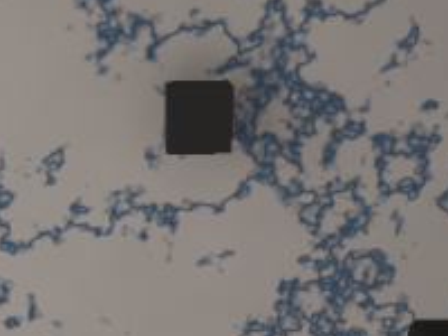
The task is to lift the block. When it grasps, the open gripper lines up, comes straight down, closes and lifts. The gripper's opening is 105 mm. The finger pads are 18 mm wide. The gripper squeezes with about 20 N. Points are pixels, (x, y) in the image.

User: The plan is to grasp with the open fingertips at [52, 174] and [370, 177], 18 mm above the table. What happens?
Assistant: The fingers miss it, and close on air.
